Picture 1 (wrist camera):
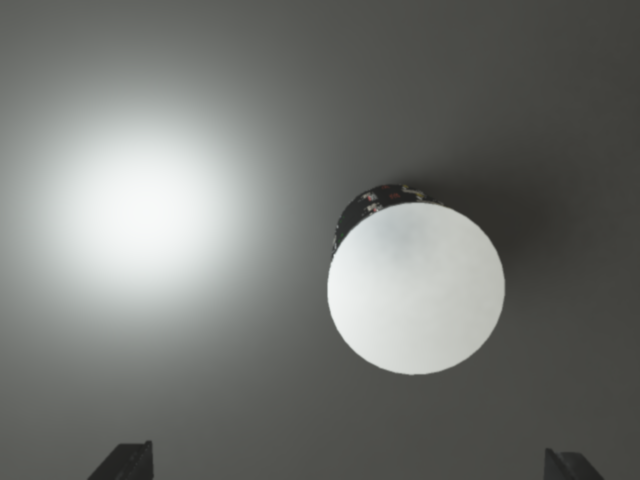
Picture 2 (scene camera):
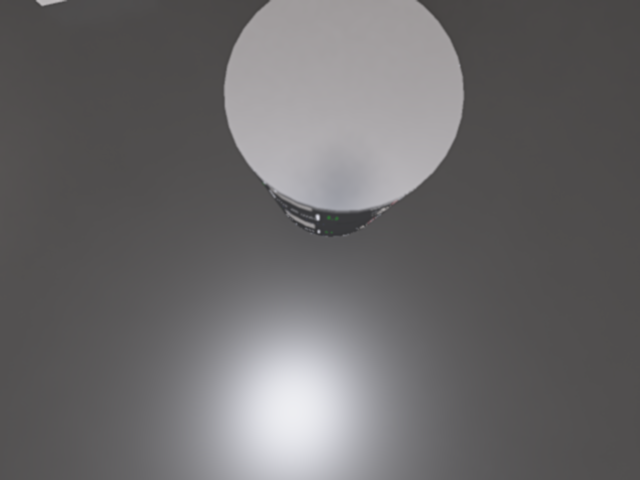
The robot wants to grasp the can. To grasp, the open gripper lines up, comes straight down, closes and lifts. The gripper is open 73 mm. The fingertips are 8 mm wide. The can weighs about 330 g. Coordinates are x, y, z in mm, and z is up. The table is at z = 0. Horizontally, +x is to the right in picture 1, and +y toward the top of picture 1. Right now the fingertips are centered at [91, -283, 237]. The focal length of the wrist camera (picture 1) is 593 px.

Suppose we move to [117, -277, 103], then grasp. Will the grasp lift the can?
Yes.
